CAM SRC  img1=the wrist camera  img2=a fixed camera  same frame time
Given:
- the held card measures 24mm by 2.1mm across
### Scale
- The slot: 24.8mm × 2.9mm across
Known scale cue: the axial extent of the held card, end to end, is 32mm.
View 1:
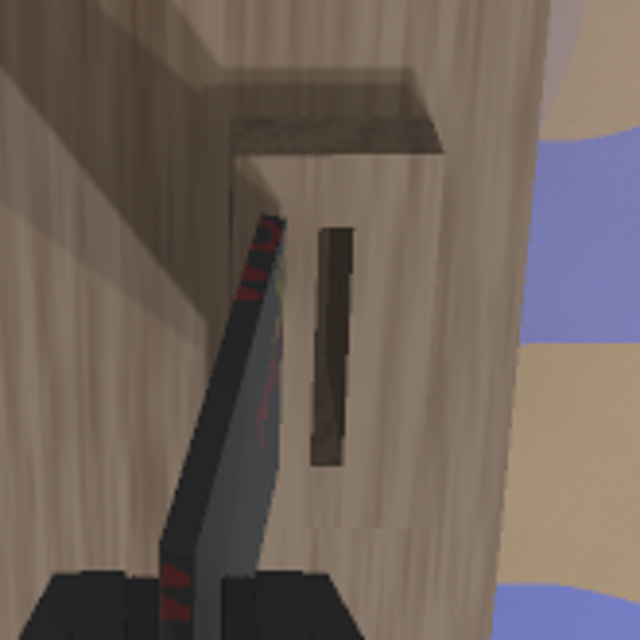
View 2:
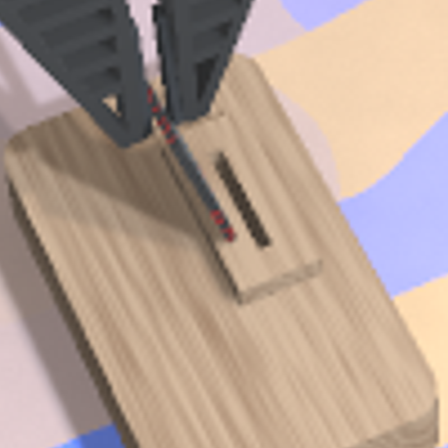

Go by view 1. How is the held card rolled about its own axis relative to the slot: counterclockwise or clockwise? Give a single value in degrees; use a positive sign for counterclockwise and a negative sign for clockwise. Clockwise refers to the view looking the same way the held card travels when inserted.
0.0
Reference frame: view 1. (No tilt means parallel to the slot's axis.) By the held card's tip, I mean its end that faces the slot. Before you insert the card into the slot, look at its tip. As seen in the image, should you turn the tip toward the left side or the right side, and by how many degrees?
The left side, 14.1 degrees
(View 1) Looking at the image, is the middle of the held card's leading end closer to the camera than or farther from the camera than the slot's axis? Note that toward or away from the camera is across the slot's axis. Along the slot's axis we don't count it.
closer
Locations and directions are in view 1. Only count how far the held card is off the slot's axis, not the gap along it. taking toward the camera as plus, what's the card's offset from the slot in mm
+2.8 mm
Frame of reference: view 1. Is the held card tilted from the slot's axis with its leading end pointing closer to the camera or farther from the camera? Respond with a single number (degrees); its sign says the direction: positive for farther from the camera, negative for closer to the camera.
+5.9
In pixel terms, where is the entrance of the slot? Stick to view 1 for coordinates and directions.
[331, 351]
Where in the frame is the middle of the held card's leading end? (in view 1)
[270, 342]
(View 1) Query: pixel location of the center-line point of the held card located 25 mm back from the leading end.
[202, 611]
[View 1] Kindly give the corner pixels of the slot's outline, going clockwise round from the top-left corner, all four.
[318, 228], [354, 228], [342, 466], [309, 466]
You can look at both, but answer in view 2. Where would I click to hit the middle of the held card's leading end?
[209, 196]
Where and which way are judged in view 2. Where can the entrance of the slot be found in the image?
[239, 198]
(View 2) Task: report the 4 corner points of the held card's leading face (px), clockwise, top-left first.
[181, 156], [190, 150], [238, 238], [229, 244]
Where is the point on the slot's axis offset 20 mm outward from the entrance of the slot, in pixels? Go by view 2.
[233, 134]
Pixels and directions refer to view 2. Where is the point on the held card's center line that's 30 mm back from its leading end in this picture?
[157, 110]
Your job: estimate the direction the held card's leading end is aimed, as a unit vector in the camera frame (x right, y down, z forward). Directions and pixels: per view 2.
[0.29, 0.65, 0.70]
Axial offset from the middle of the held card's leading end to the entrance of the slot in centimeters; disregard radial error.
0.11 cm
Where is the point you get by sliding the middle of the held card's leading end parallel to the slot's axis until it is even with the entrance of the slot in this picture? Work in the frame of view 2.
[210, 200]
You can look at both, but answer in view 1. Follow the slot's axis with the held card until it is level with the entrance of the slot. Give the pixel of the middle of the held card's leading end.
[269, 331]
